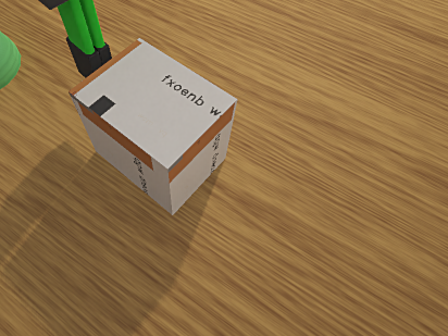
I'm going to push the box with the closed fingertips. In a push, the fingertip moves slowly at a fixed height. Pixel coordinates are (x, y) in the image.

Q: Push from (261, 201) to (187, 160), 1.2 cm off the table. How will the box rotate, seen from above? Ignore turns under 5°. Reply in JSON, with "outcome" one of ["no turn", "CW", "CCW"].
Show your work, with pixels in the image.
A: In the image, it goes mostly left.
The center of mass is at (156, 129). Projected to the push's height, it's at (158, 145).
The push's line passes through the center of mass.
Pushing left, through the center of mass, slides it with almost no turn.
Answer: {"outcome": "no turn"}
